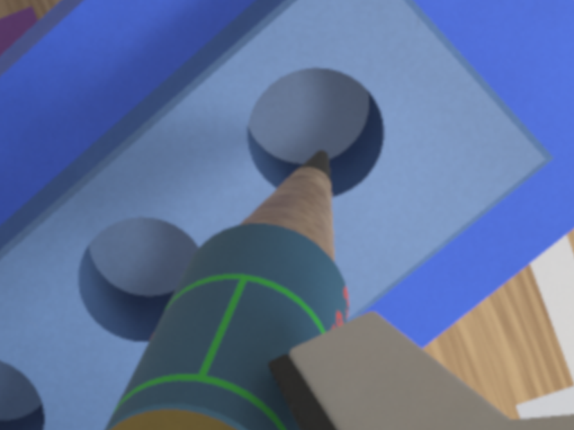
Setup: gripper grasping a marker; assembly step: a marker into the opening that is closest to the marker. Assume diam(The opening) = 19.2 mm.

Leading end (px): [321, 156]
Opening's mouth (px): [315, 134]
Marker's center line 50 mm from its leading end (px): [250, 333]
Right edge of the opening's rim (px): [384, 136]
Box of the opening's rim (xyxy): [247, 68, 384, 199]
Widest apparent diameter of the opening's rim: 137 px
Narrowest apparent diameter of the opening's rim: 131 px
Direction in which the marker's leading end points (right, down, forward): [0.32, -0.39, 0.87]

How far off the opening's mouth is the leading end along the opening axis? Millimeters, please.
Hard to tell when looking along the axis: probably 9 to 34 mm. A side view would settle it.
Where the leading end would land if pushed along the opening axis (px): [314, 133]
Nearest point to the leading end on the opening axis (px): [322, 157]
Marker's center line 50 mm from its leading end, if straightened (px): [354, 263]

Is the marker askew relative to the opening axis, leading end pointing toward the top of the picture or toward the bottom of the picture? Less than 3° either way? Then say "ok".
Up

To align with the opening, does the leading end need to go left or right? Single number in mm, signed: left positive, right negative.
-0.1

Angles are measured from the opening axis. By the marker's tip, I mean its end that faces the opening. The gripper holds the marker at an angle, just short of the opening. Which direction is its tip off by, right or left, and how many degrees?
Right, 12.0 degrees
